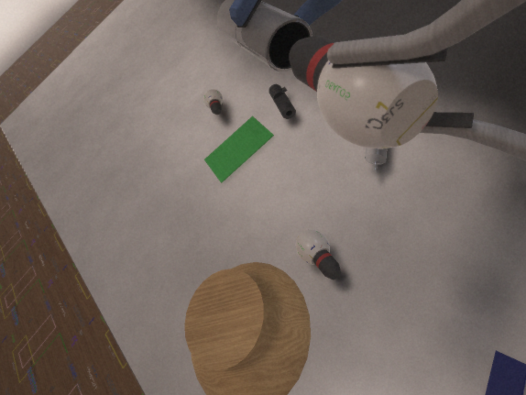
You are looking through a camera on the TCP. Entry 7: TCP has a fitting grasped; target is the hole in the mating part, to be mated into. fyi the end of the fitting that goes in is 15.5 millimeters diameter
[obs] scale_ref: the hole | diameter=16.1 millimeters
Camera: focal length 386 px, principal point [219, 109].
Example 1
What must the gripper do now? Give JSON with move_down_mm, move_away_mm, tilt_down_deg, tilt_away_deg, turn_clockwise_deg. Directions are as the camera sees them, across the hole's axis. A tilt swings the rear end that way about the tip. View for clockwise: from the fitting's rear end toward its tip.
{"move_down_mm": -0.2, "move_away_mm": 0.2, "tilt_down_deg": 0, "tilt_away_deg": 0, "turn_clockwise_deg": 0}
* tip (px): [301, 52]
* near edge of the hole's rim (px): [274, 37]
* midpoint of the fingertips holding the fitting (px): [355, 91]
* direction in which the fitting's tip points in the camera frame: [-0.43, -0.45, 0.78]
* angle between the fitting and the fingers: 30.7 degrees
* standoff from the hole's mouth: 7 mm
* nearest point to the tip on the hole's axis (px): [301, 52]
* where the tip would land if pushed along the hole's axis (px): [289, 46]
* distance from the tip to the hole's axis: 0 mm
